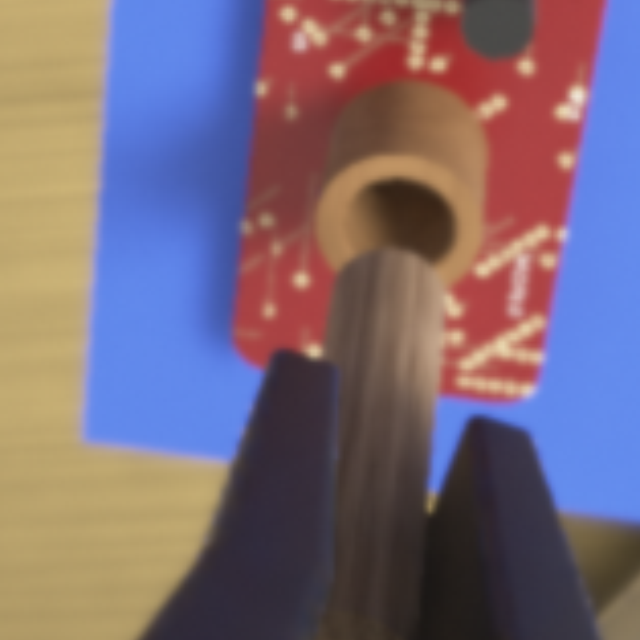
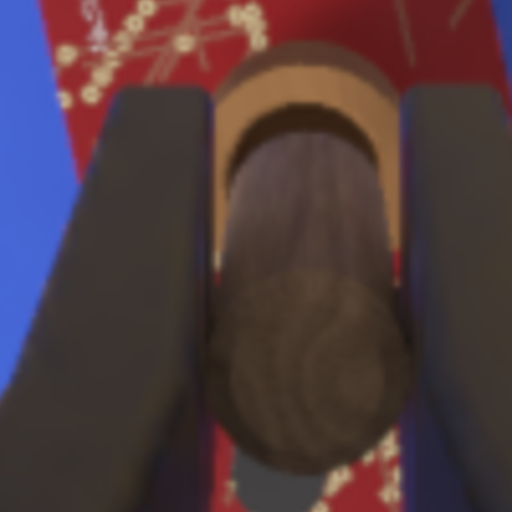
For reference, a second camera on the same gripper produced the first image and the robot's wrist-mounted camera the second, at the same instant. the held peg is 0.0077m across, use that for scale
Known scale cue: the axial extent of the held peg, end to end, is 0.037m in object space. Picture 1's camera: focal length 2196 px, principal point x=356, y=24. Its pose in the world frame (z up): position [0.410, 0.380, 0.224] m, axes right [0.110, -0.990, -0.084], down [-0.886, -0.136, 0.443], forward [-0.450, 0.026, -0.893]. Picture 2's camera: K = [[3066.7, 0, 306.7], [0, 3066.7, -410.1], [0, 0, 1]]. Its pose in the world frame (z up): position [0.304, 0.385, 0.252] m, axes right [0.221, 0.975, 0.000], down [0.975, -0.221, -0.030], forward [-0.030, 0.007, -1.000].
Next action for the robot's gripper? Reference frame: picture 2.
It's lined up and straight, so push it straight in.
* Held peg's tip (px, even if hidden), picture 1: x=389, y=289
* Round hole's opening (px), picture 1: x=398, y=228
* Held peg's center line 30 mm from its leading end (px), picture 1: x=351, y=592
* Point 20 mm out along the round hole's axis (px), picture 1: x=377, y=398
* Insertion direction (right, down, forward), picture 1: [0.08, -0.44, 0.89]
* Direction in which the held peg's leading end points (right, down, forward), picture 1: [0.08, -0.44, 0.89]
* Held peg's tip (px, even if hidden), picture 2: x=307, y=207
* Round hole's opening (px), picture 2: x=305, y=179
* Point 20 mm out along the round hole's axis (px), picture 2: x=305, y=251
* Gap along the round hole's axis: 0.79 cm
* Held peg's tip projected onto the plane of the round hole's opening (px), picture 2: x=307, y=181
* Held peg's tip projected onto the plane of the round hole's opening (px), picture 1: x=397, y=226
